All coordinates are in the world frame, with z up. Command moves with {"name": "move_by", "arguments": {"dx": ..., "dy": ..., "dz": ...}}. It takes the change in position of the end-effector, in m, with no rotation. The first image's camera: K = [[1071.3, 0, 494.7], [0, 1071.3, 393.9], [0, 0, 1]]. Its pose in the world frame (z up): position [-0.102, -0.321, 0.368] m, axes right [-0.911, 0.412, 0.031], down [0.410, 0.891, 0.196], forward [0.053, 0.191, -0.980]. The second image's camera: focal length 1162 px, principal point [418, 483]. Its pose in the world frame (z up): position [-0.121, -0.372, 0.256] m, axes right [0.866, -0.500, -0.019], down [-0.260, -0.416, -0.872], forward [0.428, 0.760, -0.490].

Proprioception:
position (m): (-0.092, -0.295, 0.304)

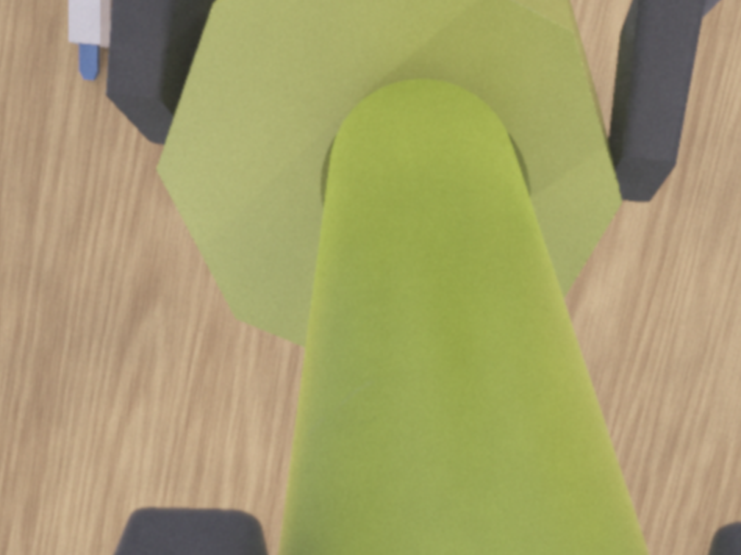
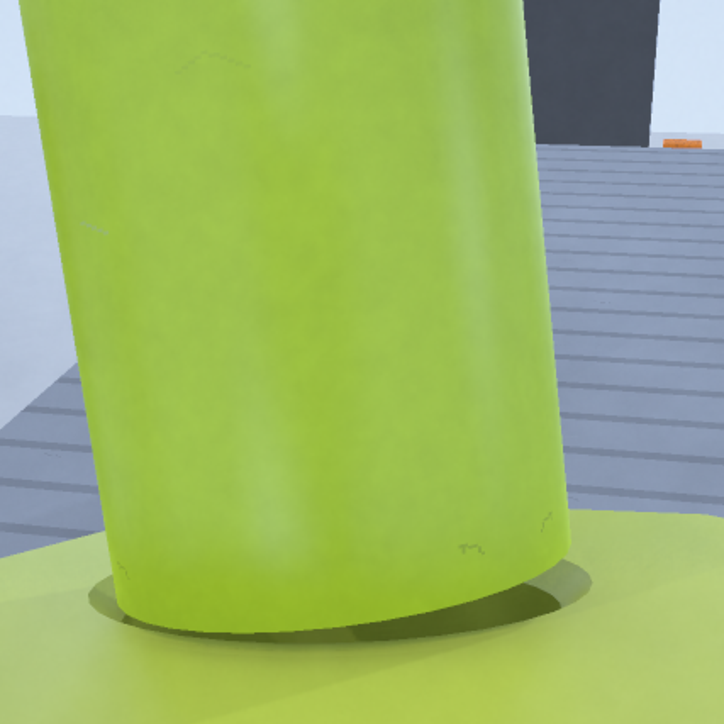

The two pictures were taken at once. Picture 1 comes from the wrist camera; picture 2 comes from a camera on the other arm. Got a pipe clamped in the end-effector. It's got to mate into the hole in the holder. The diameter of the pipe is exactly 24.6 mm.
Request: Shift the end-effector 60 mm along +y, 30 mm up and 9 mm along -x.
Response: {"name": "move_by", "arguments": {"dx": -0.009, "dy": 0.060, "dz": 0.030}}
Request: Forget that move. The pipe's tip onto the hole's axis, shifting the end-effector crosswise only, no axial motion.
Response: {"name": "move_by", "arguments": {"dx": 0.002, "dy": 0.004, "dz": -0.002}}
